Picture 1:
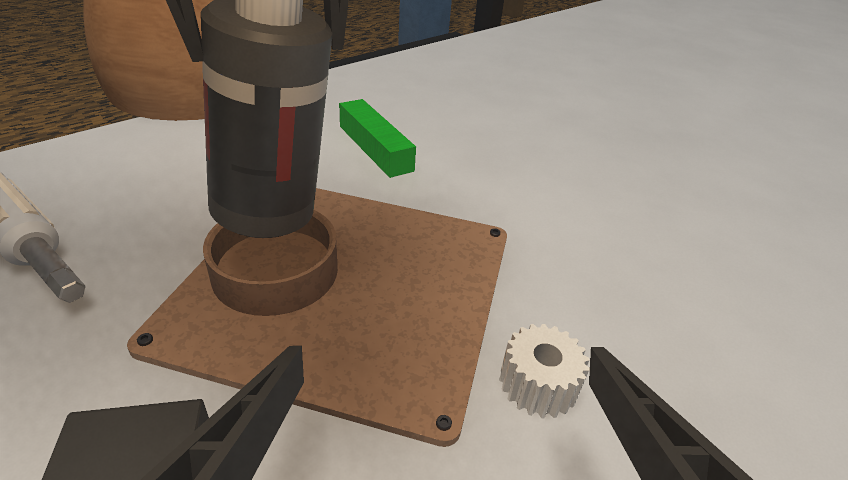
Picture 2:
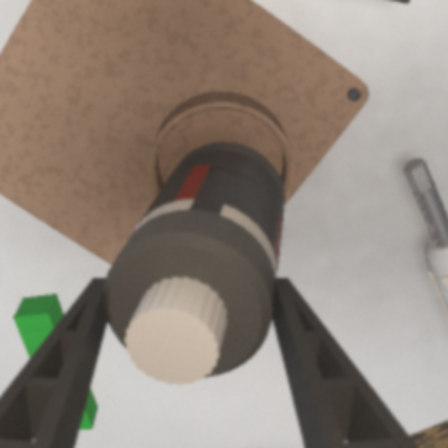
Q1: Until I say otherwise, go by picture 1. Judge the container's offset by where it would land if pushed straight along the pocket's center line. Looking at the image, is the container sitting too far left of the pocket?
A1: Yes

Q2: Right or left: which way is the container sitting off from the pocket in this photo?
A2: left

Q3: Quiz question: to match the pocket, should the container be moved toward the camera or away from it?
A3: Toward it

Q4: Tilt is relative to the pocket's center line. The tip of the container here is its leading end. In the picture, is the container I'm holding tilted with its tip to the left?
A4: Yes

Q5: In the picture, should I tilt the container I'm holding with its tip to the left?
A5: No
